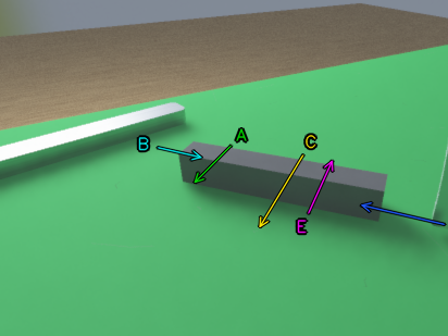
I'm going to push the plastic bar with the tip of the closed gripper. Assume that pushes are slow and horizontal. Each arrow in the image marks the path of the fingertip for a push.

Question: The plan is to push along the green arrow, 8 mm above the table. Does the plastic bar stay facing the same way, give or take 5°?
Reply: No.
